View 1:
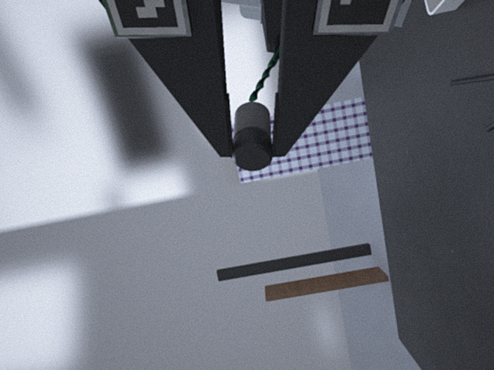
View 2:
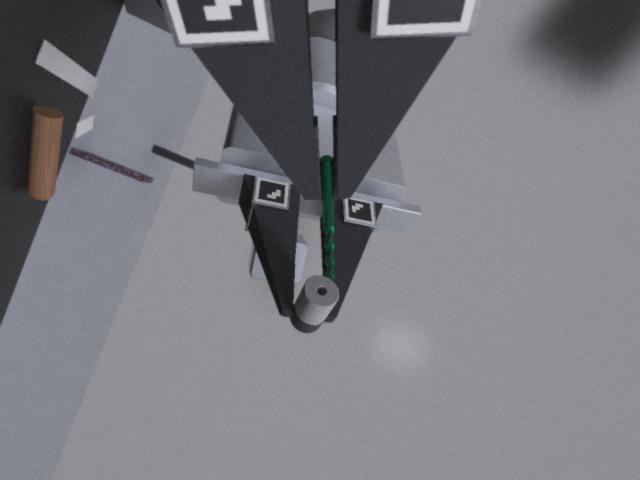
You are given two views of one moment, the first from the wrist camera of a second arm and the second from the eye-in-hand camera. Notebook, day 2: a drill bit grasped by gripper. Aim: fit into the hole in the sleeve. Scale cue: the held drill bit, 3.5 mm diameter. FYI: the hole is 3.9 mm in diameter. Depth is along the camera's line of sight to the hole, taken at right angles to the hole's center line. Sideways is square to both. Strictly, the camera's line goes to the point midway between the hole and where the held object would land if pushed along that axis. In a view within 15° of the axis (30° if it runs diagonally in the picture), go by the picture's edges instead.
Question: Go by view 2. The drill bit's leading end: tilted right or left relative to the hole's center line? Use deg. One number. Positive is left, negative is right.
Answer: -17.1
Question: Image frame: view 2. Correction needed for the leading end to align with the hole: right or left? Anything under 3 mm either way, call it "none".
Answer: none
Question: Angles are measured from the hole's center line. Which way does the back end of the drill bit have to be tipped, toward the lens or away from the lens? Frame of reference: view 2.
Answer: Away from the lens
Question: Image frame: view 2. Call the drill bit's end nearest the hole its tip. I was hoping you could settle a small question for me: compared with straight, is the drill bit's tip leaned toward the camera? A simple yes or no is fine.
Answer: No
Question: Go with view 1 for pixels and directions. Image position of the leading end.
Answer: (252, 100)
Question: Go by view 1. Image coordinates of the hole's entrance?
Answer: (252, 115)
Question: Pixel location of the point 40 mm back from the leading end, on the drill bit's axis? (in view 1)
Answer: (278, 52)
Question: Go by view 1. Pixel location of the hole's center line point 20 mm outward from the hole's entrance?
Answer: (252, 86)
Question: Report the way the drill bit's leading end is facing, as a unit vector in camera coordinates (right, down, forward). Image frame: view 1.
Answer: [-0.34, 0.75, -0.56]
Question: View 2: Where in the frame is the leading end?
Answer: (330, 276)
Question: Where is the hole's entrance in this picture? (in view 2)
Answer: (321, 290)
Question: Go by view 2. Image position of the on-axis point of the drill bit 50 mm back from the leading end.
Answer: (326, 171)
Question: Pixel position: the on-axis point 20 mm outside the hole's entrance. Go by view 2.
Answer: (339, 261)
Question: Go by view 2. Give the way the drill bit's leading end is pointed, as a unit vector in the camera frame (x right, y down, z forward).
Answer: [0.04, 0.63, 0.78]
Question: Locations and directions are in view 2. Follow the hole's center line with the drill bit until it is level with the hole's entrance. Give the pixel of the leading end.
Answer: (321, 290)
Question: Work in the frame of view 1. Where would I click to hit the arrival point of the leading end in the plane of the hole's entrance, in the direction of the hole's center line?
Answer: (252, 115)
